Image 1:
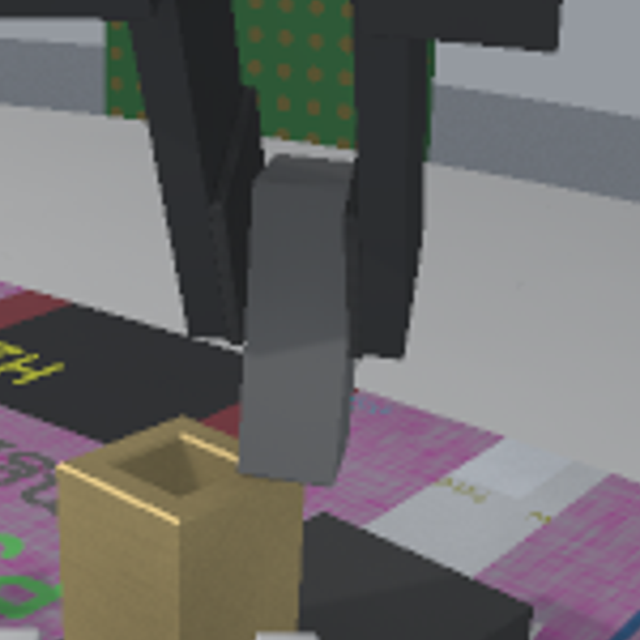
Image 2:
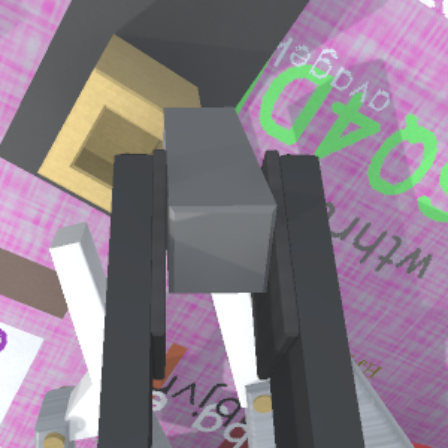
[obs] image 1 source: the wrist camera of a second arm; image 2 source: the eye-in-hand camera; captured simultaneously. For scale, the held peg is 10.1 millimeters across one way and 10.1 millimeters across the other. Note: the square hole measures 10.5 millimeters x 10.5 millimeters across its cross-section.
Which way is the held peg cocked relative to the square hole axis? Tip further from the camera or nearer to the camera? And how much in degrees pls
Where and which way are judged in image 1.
Further, 1 degree

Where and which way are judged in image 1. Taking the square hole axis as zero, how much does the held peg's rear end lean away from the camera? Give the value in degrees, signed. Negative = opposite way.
-1

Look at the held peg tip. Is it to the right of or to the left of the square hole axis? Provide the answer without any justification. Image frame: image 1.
Right

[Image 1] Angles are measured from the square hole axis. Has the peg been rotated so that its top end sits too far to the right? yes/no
yes

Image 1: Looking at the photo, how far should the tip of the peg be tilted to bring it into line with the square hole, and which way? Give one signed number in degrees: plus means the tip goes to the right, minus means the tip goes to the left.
2°

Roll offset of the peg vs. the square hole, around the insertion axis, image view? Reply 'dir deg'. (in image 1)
ccw 32

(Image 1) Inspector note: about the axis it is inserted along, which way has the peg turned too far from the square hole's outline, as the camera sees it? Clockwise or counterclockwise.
counterclockwise
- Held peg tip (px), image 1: (293, 462)
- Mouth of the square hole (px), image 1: (180, 463)
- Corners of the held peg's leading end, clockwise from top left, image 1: (259, 438), (342, 450), (329, 487), (242, 474)
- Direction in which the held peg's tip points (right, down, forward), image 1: [-0.03, 0.84, 0.54]
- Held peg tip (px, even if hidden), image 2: (197, 139)
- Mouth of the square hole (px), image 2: (119, 155)
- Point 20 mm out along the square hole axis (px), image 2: (106, 215)
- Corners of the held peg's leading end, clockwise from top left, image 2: (166, 109), (229, 109), (226, 168), (166, 168)
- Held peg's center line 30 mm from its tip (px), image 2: (218, 244)
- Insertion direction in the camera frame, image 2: [0.01, -0.49, 0.87]
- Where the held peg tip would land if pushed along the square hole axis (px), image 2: (197, 138)
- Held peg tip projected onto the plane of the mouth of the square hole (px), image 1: (293, 465)
